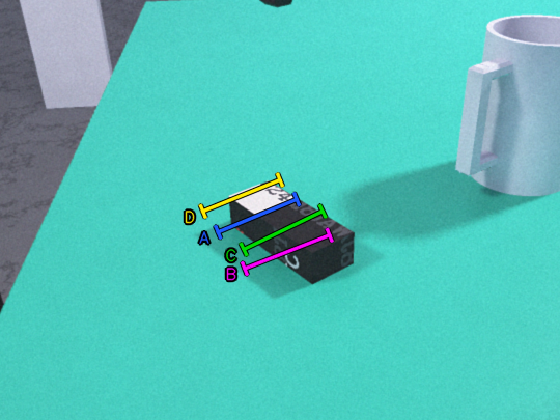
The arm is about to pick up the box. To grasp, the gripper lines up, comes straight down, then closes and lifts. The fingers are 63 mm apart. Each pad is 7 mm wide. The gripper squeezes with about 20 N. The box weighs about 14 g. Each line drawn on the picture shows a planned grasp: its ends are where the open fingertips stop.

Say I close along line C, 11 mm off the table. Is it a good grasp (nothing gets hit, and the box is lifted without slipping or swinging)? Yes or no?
Yes
